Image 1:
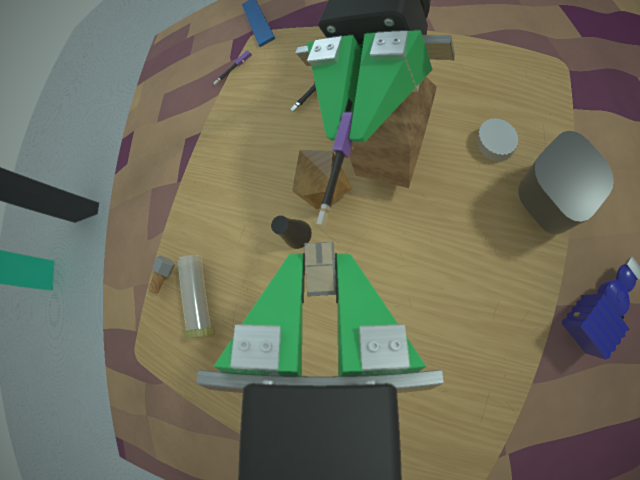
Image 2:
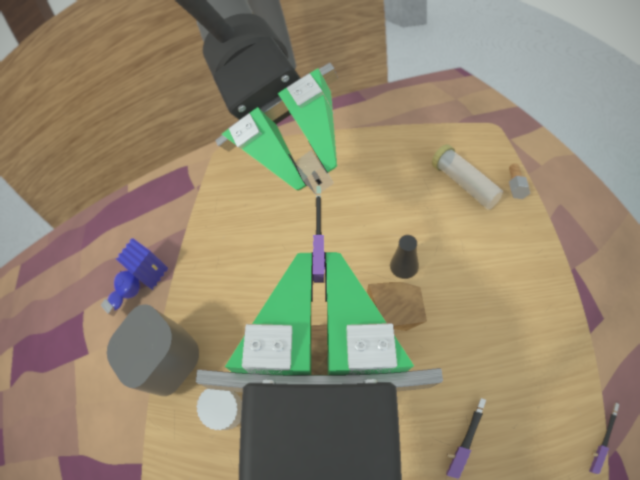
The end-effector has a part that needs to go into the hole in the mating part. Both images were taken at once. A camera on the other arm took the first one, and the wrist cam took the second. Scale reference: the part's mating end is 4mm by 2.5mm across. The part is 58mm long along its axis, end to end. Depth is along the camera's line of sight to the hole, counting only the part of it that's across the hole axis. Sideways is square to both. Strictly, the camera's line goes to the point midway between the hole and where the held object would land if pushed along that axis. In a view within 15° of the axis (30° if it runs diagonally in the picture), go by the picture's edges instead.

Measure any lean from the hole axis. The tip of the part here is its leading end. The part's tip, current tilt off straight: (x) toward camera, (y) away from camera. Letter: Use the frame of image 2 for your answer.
x
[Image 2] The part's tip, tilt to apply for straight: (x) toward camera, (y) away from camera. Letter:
y
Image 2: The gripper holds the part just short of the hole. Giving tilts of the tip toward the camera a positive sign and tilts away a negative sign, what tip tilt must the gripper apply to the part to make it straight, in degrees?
-4.8°
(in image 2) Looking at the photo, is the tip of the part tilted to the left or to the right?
To the right.
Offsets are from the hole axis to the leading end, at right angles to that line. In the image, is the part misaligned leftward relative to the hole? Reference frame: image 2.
Yes
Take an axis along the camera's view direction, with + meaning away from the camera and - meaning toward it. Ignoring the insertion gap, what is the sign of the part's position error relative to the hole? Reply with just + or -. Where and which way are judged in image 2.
-
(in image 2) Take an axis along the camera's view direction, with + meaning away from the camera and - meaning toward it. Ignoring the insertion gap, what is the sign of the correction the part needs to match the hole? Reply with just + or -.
+
